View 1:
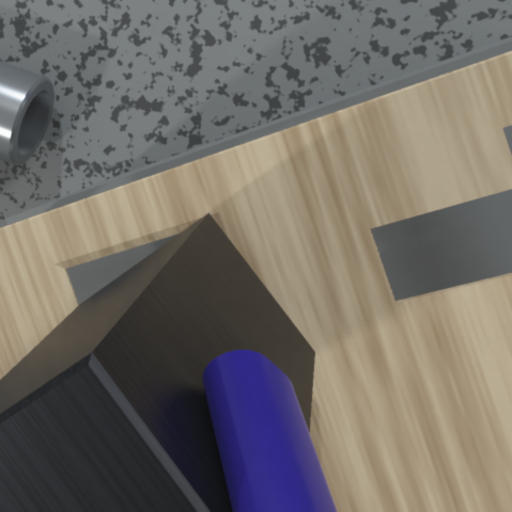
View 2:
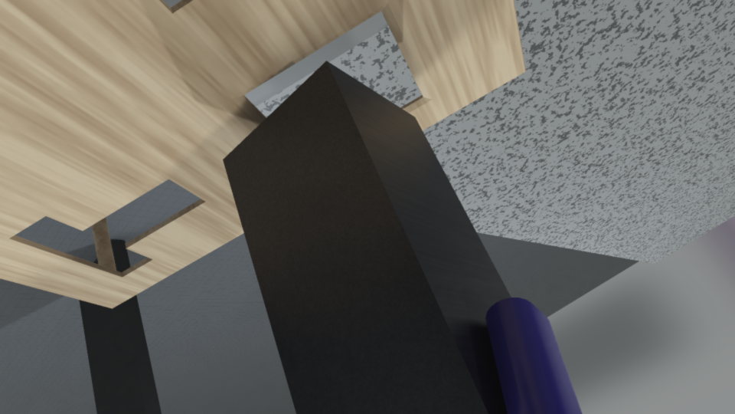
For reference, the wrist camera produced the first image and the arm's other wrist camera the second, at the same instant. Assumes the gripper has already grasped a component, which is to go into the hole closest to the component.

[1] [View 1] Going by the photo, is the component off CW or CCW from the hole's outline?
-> It's off 17.7° CCW.
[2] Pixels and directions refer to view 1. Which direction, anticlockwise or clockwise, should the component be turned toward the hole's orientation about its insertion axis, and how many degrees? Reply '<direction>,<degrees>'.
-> clockwise,17.7
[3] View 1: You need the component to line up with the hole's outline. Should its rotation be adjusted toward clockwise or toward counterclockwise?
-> It should be adjusted toward clockwise.
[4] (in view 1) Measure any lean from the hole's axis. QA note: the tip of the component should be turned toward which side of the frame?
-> Right
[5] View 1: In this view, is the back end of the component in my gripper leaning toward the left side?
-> No
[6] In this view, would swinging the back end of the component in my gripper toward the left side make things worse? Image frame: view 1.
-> No
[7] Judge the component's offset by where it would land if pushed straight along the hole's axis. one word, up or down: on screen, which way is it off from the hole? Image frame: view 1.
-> up
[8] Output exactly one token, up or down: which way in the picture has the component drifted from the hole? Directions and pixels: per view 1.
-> up
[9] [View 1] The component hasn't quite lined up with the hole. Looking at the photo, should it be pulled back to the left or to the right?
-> It should be pulled back to the left.
